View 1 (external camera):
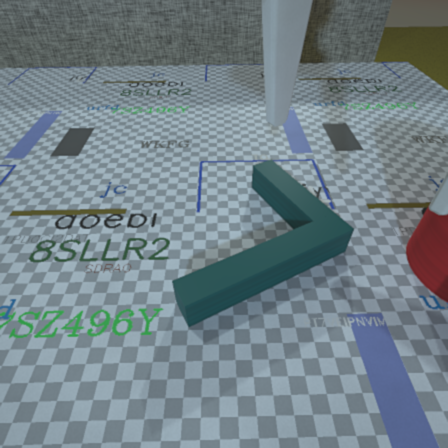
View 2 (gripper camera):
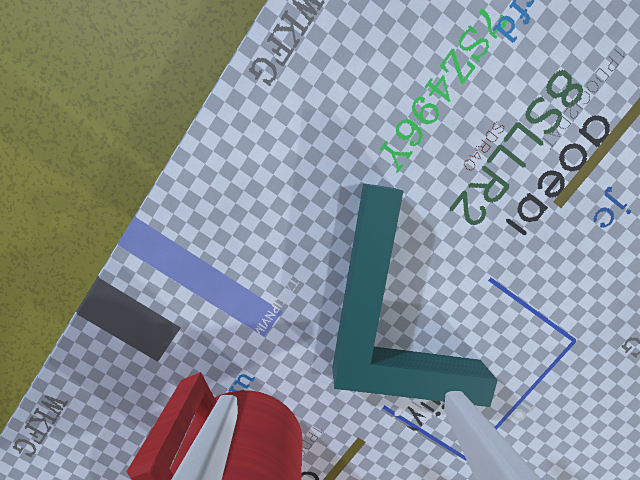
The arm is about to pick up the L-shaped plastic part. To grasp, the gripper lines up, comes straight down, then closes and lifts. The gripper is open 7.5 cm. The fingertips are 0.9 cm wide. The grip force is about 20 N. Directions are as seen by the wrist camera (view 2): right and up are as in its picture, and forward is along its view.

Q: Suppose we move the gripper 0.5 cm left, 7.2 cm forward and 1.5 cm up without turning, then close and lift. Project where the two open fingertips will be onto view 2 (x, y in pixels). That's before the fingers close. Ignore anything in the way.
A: [257, 320] and [392, 318]

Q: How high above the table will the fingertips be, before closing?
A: 1.4 cm

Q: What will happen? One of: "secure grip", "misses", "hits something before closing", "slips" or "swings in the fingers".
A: secure grip

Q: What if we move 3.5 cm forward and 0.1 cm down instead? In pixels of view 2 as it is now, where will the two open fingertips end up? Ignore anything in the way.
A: [254, 373] and [418, 370]

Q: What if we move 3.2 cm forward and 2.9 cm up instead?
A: [253, 308] and [420, 306]

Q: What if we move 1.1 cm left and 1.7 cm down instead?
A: [205, 453] and [413, 449]

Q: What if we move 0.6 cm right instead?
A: [253, 405] and [460, 401]

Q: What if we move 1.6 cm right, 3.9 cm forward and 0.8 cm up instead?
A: [289, 351] and [450, 348]

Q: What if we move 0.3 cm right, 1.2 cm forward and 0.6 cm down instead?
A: [252, 406] and [443, 403]
